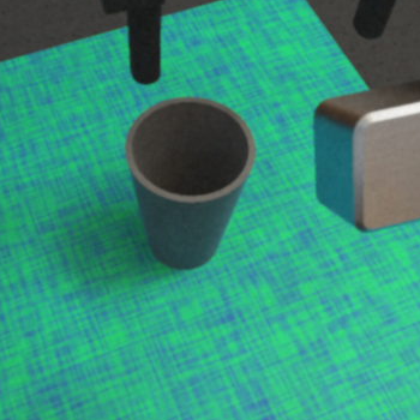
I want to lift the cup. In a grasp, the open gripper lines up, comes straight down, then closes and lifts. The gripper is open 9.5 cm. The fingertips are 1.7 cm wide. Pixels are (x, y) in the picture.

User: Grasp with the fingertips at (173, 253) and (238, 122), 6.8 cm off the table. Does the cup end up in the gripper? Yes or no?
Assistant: Yes
